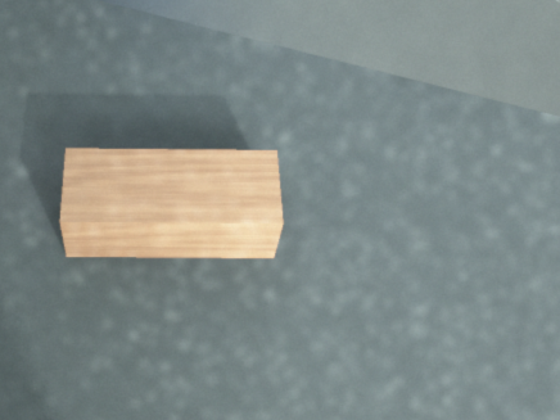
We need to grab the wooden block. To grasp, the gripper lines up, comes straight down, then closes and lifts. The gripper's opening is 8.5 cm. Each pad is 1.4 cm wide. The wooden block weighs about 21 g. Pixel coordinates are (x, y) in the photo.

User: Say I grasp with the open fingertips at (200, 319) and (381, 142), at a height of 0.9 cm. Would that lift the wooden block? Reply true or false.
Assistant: false
